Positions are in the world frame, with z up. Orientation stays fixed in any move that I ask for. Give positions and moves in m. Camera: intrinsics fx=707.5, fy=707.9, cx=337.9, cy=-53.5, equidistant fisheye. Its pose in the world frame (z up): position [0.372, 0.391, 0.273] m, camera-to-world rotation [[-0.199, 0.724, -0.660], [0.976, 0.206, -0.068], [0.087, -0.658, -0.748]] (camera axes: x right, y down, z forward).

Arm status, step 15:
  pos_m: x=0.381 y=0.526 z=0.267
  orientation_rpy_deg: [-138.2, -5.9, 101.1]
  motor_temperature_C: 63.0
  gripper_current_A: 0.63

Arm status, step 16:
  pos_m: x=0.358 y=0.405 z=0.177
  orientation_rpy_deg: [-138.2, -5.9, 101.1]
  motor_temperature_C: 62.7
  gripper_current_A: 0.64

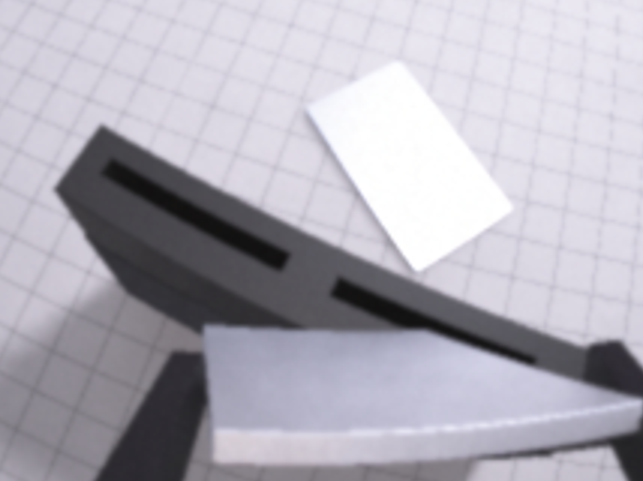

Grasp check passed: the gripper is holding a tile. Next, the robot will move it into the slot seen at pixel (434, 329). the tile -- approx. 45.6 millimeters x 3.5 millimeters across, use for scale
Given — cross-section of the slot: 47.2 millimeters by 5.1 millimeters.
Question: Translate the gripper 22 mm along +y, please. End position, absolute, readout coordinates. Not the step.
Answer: x=0.358 y=0.427 z=0.177
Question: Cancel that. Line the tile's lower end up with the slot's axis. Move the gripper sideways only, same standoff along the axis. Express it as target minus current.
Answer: x=-0.007 y=0.024 z=0.000
